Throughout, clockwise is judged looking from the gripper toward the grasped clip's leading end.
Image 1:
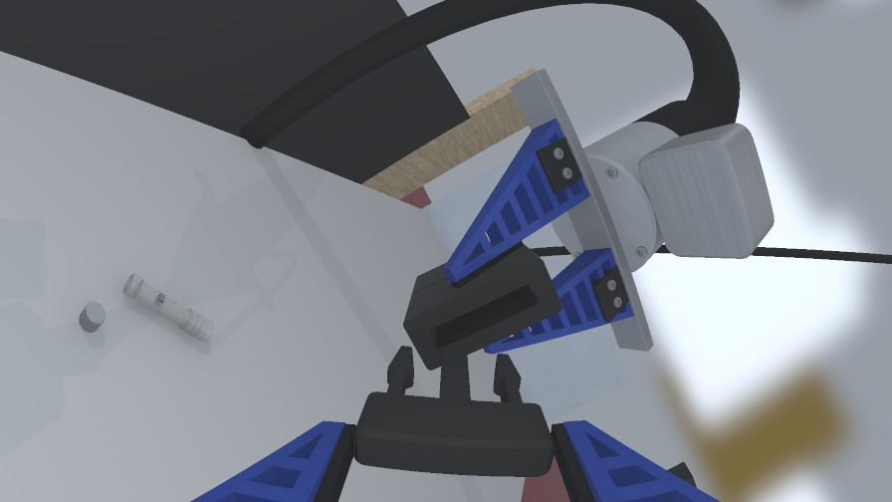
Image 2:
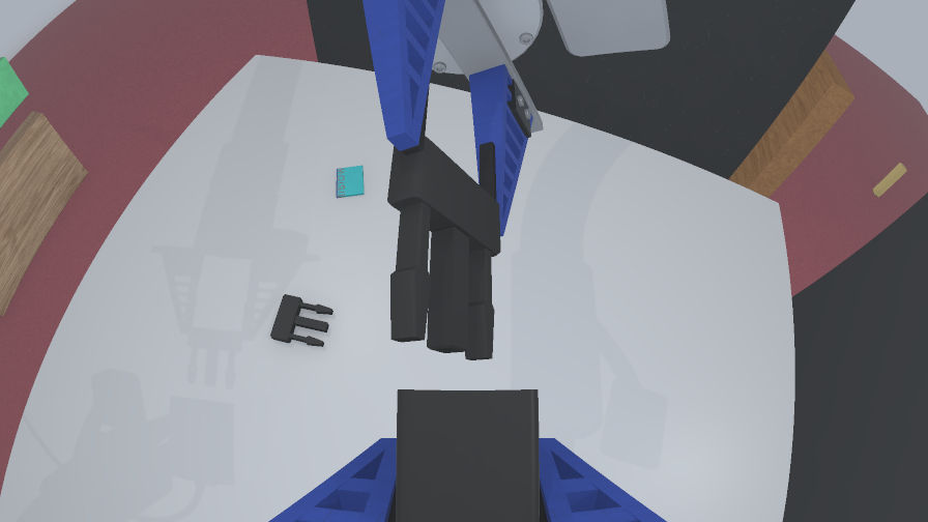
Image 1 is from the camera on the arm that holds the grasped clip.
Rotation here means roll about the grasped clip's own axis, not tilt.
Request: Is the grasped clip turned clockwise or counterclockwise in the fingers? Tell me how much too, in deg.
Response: 5° clockwise
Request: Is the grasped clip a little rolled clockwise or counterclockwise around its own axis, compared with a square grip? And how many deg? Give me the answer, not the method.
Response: 5° clockwise
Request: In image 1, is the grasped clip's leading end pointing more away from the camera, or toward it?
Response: away
